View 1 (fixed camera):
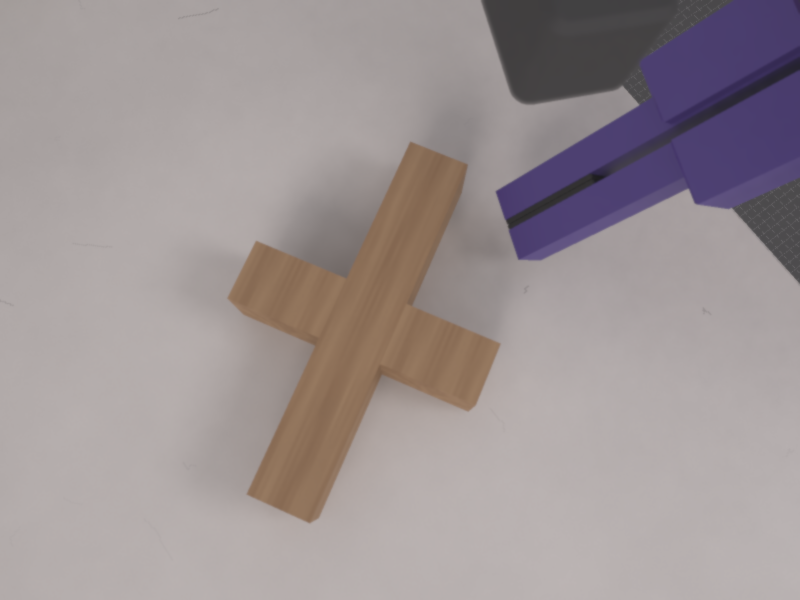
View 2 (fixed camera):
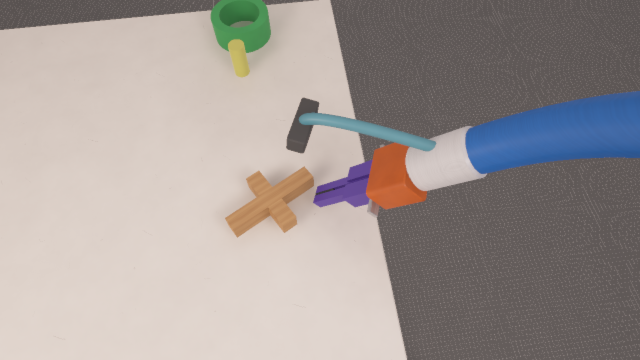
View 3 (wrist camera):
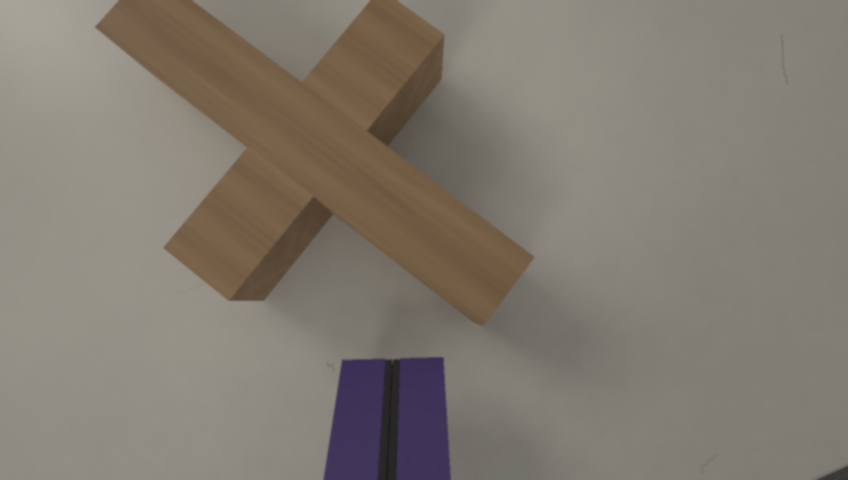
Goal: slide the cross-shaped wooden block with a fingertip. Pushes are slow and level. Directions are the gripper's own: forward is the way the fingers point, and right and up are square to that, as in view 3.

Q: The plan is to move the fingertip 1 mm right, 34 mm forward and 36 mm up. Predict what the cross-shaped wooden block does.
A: It slides, and turns counterclockwise by about 20° (seen from above).

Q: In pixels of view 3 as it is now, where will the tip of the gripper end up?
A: [394, 209]

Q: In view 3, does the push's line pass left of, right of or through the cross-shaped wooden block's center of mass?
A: Right of it

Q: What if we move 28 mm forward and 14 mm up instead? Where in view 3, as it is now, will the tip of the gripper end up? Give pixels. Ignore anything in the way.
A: [394, 274]
